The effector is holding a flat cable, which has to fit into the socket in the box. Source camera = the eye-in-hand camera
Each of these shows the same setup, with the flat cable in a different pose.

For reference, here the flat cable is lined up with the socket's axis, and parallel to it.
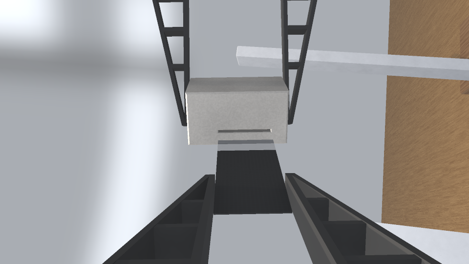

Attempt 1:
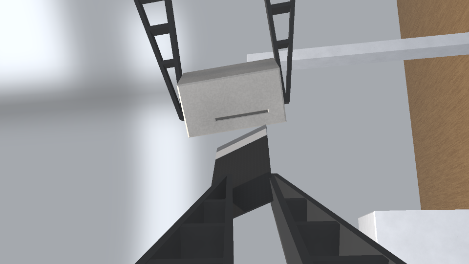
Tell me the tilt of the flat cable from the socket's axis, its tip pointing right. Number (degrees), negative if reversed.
3

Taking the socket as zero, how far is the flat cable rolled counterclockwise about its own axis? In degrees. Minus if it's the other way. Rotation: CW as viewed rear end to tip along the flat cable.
19

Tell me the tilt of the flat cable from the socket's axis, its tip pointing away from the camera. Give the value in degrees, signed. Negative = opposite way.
-4

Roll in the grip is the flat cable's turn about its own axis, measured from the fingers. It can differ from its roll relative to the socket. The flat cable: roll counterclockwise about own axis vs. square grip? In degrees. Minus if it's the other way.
28

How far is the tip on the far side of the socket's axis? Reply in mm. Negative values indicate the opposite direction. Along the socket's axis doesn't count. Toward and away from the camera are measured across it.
5.6
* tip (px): x=241, y=137

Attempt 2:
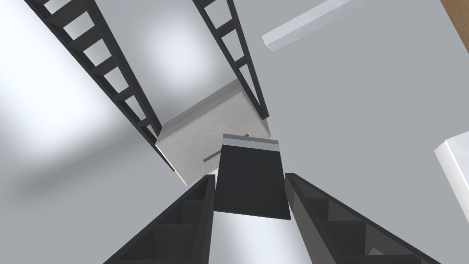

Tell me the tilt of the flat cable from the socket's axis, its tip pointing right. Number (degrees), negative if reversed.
3

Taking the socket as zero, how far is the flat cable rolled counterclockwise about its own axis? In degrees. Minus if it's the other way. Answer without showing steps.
-39

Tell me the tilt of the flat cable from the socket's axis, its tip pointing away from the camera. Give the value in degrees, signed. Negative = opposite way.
-2

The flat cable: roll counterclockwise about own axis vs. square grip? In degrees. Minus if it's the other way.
-8

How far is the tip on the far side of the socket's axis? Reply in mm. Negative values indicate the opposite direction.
-6.6
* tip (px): x=250, y=137

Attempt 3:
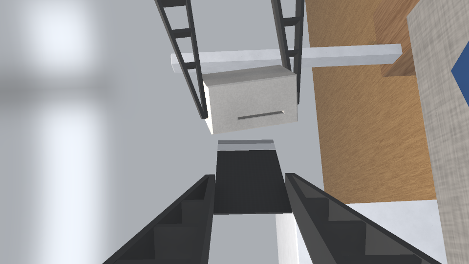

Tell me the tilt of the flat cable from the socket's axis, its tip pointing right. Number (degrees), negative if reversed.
11

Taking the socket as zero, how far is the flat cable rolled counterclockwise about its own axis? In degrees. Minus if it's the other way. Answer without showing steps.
-4

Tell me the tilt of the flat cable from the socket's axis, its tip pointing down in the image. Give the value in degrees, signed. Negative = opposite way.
-1

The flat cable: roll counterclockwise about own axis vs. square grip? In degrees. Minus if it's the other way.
0

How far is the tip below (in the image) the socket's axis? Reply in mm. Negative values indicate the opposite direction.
0.8
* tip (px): x=245, y=140

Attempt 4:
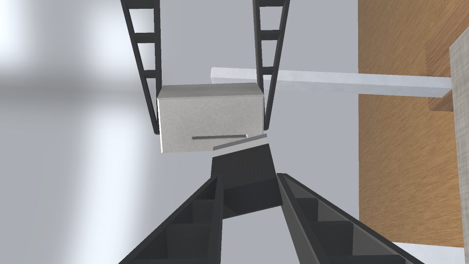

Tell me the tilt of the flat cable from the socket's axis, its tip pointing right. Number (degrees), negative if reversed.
4

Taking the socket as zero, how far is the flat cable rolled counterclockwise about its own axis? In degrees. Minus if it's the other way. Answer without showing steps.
14

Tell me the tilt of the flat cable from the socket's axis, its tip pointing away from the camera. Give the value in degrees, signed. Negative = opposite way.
-2

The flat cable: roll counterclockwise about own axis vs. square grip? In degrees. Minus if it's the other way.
14
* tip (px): x=239, y=140
